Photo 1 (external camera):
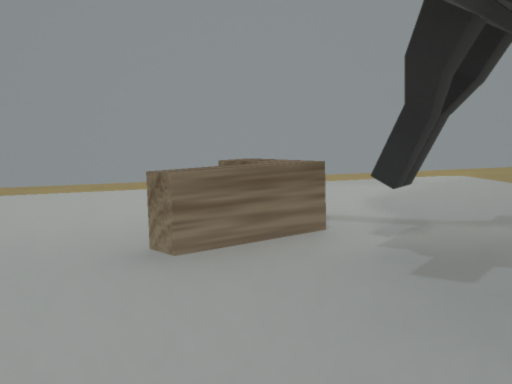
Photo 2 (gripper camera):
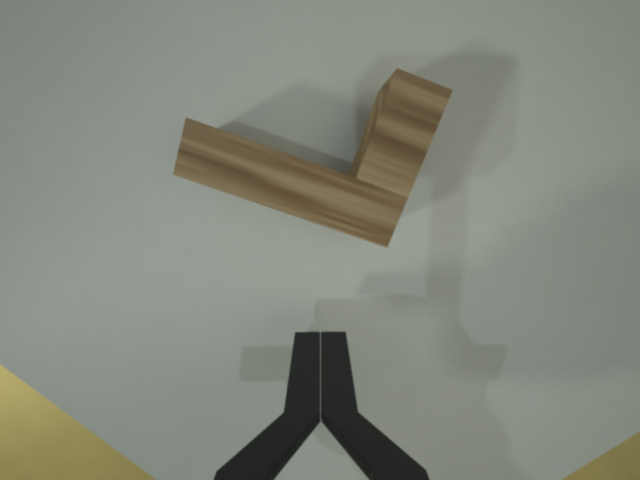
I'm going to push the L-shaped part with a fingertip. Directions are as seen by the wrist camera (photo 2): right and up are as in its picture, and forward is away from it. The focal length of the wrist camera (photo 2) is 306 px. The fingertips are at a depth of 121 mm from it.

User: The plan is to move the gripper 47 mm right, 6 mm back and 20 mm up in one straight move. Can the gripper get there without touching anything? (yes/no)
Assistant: yes

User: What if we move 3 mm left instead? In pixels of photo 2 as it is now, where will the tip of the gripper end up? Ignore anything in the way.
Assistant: (312, 338)

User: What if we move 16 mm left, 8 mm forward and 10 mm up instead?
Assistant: (282, 308)
